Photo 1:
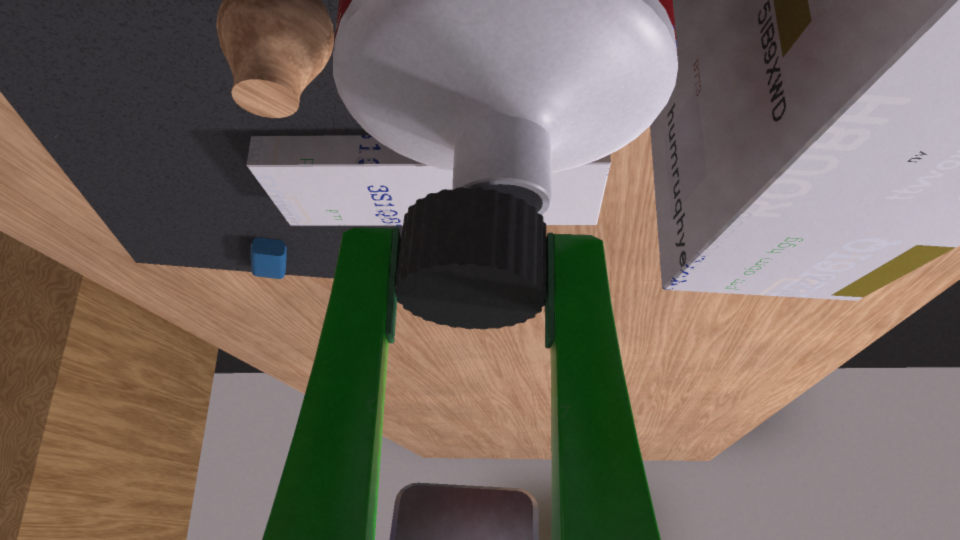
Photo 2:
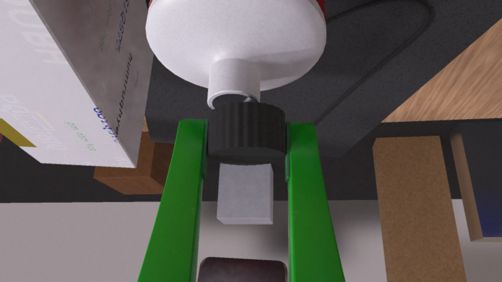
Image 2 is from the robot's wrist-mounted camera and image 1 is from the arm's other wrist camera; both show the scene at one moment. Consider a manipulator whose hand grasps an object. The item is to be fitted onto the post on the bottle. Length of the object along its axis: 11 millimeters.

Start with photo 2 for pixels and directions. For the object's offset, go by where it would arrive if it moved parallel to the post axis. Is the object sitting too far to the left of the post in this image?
No
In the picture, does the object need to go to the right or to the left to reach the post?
It needs to go to the left.
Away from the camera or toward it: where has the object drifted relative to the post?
Toward it
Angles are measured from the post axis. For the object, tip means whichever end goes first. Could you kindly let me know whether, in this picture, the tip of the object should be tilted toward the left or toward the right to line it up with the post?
The tip should be tilted toward the right.
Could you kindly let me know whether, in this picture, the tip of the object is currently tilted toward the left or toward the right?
The tip is tilted toward the left.
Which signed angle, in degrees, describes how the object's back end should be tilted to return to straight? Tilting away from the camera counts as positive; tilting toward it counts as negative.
-6.4°
